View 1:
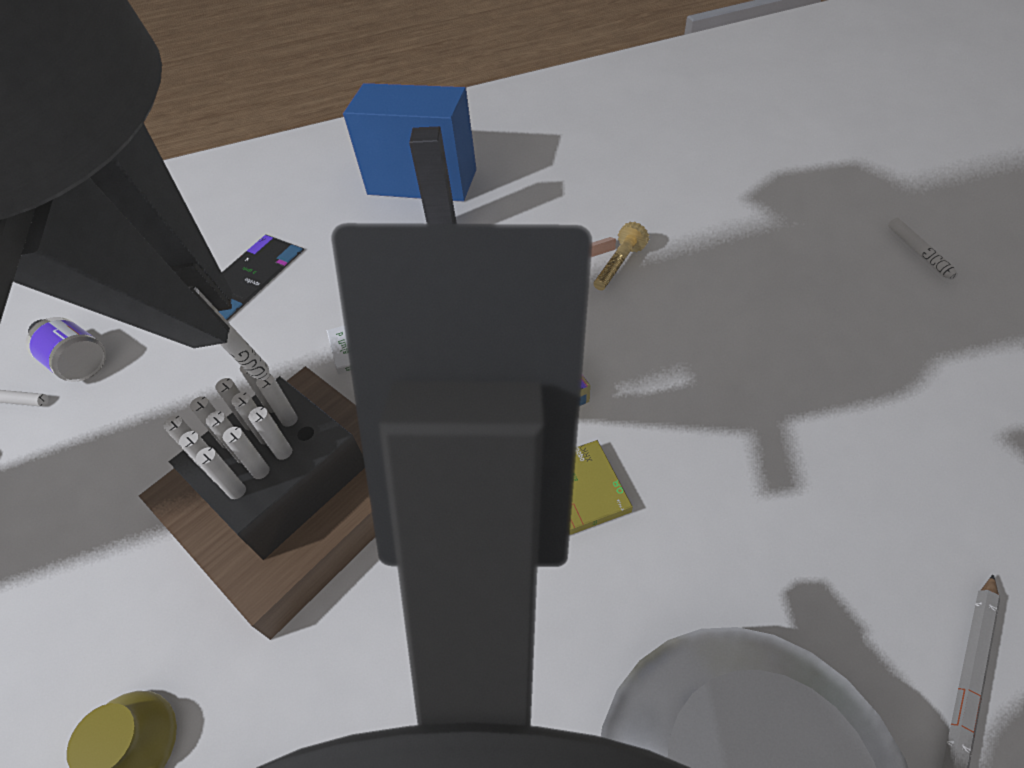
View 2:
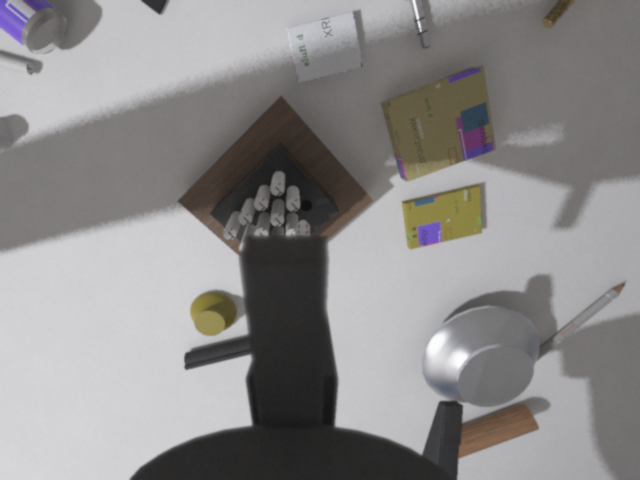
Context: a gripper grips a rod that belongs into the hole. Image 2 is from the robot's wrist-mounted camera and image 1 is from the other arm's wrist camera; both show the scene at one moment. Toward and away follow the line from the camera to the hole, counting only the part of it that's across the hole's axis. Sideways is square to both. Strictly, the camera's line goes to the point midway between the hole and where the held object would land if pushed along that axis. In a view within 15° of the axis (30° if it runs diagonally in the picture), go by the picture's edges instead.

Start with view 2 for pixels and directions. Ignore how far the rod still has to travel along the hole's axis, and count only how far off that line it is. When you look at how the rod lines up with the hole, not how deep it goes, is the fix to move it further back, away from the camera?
Yes

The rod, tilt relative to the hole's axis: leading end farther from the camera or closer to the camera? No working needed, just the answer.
closer

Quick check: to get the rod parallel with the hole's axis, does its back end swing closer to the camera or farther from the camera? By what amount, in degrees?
closer, 9 deg
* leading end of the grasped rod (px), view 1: (264,375)
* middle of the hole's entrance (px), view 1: (305,433)
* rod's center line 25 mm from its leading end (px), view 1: (232,342)
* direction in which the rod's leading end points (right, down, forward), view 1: [0.10, 0.46, 0.88]
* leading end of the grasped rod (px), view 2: (303,223)
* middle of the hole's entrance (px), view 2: (306,205)
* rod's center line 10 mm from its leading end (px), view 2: (302,233)
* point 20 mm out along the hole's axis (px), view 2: (307,215)
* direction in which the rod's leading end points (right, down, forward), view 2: [0.00, -0.52, 0.85]
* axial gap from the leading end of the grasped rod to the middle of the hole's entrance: 39.6 mm
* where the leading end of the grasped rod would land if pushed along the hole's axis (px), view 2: (300,202)
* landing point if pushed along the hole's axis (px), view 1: (298,430)

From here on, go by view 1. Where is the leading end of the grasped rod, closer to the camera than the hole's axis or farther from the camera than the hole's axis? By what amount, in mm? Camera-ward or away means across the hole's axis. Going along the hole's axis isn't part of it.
farther, 3.5 mm

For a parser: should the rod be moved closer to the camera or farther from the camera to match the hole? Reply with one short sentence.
It should be moved closer to the camera.
